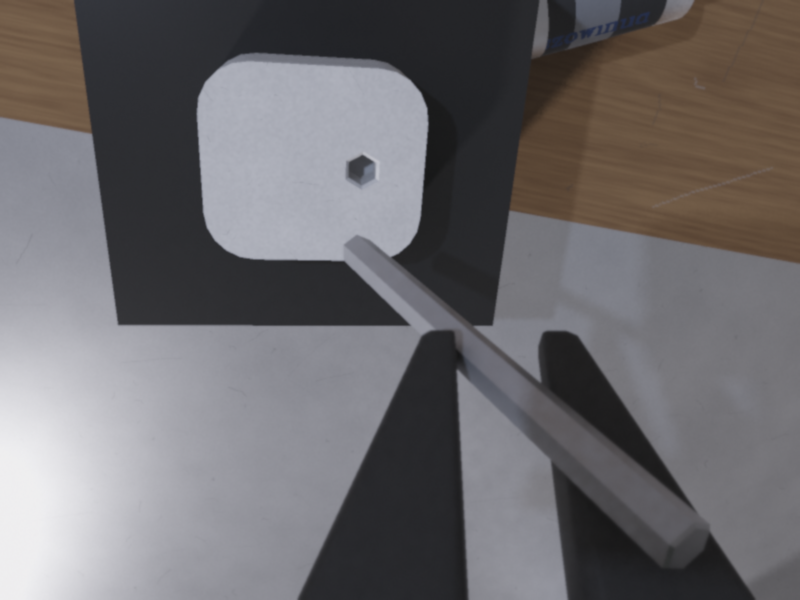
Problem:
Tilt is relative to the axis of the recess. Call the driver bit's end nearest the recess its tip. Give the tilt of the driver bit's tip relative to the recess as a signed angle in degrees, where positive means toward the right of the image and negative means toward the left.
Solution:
-19°
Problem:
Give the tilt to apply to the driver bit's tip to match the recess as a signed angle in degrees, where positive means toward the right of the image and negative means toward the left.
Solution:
+19°
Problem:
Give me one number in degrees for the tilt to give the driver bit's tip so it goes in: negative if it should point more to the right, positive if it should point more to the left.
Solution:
-19°
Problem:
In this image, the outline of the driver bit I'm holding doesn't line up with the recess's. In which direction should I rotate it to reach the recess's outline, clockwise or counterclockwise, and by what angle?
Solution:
Clockwise, 4°.
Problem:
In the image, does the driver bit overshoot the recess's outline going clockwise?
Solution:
No.
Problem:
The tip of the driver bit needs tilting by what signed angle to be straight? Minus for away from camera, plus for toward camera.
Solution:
-6°
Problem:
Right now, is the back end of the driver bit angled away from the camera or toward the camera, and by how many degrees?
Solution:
Away from the camera, 6 degrees
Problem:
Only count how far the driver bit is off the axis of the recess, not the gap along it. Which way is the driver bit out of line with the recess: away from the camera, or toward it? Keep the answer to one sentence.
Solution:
It is out of line away from the camera.
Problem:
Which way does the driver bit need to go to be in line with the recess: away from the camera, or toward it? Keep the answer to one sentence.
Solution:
It needs to go toward the camera.
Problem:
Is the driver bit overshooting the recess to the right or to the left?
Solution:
left
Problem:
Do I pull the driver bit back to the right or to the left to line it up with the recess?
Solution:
right
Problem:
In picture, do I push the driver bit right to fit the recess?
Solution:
Yes
